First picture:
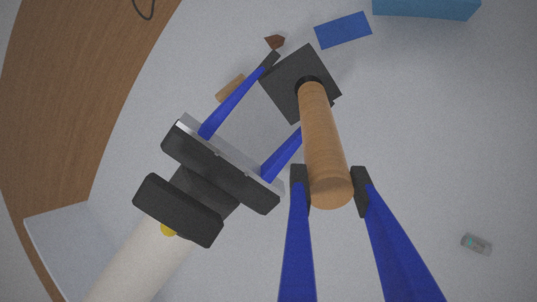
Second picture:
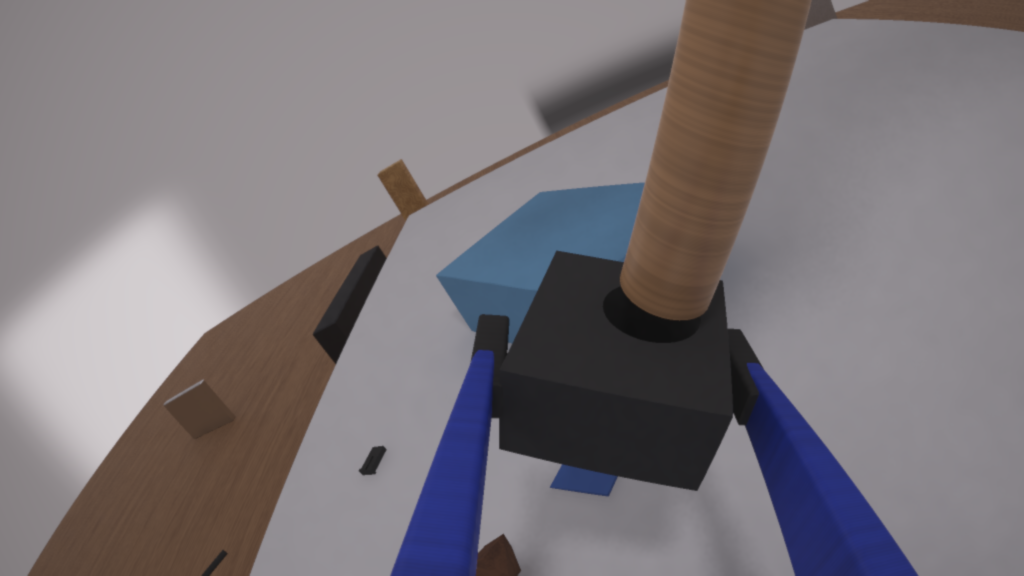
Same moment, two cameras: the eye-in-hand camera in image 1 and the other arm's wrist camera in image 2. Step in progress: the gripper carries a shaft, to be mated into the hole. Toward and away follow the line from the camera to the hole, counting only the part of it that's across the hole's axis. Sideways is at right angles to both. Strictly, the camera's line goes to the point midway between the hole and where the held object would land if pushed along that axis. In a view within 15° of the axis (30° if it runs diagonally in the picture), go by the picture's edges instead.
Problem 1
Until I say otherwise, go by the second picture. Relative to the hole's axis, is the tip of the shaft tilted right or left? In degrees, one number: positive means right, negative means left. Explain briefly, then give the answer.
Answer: Tip at [665, 287]
50 mm back along its center line: [727, 84]
If it were straight, that would be at [703, 76]
The difference has a component of 25.1 px right
At about 5.09 px/mm, that's 25.1 / 5.09 = 4.9 mm
Its tail end leans asin(4.9 / 50) = 6° that way, so its tip points left
So: -6

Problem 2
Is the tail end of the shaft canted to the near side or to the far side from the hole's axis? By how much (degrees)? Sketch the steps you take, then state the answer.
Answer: If it were straight, the shaft would be seen about 58° from end-on
It's seen about 55° from end-on
Its tail end leans 58 - 55 = 3° to the near side, so its tip points to the far side
So: Near side, 3 degrees

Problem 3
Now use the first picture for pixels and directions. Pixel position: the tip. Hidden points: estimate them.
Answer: [311, 94]

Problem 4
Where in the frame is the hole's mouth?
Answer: [309, 89]

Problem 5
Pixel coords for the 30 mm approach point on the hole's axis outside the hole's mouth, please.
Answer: [313, 101]

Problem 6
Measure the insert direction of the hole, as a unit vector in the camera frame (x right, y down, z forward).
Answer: [0.05, -0.51, 0.86]

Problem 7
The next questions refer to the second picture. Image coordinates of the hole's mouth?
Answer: [652, 310]

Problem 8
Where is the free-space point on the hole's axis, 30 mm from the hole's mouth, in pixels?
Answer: [674, 198]

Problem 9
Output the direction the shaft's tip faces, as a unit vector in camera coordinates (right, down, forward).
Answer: [-0.09, 0.77, 0.63]

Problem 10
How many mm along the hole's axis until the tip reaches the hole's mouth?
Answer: 7.1 mm

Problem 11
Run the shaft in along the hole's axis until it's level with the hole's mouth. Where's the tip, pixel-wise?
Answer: [660, 311]

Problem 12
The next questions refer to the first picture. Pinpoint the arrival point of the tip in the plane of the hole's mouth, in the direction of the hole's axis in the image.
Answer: [310, 91]

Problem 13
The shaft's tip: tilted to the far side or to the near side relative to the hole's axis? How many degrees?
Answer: Near side, 6 degrees

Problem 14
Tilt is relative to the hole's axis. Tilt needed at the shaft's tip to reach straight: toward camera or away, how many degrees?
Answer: Away, 6°
